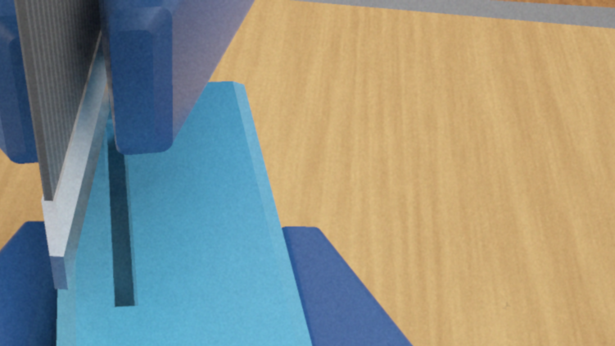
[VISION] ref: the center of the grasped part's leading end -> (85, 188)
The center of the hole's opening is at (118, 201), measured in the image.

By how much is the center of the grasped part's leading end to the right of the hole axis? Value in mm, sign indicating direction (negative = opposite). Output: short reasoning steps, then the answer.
Leading end at (85, 188), hole at (118, 201)
Gap along the axis ≈ 2.0 mm
Pushed straight in, it lands at (86, 204)
Its miss has a component of 31.9 px left
Scale that way ≈ 10.32 px/mm
Offset = 31.9 / 10.32 = 3.1 mm
So: -3.1
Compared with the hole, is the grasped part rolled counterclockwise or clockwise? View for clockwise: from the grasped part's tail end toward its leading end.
Clockwise
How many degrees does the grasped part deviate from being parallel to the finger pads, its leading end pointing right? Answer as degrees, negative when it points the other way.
0
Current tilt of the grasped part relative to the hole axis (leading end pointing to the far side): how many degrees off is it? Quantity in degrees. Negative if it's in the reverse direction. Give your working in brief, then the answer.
If it were straight, the grasped part would be seen about 49° from end-on
It's seen about 49° from end-on
Its tail end leans 49 - 49 = 0°
So: 0
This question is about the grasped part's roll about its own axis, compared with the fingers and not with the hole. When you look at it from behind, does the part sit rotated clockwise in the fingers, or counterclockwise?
clockwise
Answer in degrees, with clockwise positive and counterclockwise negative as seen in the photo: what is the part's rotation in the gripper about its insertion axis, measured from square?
+12°
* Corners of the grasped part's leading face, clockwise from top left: (99, 109), (109, 109), (68, 289), (54, 288)
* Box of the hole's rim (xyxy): [105, 120, 134, 304]
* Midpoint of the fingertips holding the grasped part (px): (86, 95)
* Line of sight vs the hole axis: 48°
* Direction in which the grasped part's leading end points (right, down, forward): [-0.02, 0.72, 0.70]
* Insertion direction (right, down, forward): [-0.03, 0.72, 0.70]
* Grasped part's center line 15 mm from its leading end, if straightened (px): (72, 51)
